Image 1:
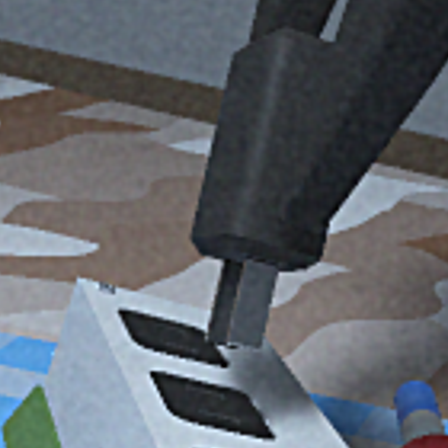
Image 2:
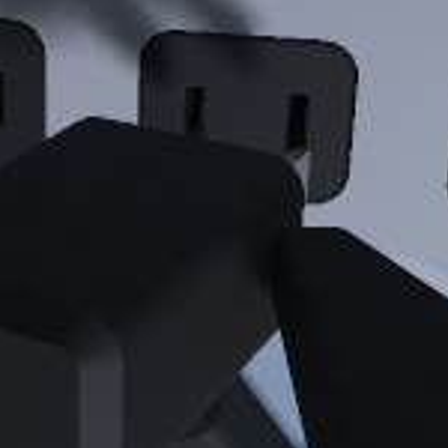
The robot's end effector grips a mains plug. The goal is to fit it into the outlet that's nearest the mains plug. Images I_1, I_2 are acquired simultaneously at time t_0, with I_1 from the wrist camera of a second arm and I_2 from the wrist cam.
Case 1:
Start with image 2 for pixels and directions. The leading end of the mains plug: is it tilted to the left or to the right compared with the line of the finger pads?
Right

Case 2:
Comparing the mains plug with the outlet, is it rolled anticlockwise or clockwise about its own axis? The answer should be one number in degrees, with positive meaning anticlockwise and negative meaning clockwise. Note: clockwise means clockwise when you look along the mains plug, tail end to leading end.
0

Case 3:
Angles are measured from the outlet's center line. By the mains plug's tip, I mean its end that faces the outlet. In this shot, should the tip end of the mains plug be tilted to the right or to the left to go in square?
It should be tilted to the left.

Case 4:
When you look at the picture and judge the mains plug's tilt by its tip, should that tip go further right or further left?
The tip should go further left.
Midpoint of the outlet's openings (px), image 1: [212, 404]
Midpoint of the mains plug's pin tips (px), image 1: [231, 346]
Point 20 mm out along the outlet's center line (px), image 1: [246, 305]
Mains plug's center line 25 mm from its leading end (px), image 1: [262, 214]
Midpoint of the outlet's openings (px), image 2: [243, 118]
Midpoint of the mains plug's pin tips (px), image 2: [250, 162]
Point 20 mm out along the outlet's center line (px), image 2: [225, 180]
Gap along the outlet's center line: 12 mm
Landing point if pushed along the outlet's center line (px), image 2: [260, 125]
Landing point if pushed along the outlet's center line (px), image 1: [210, 407]

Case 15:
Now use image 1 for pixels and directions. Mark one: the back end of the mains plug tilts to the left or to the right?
left

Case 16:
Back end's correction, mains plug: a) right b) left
a
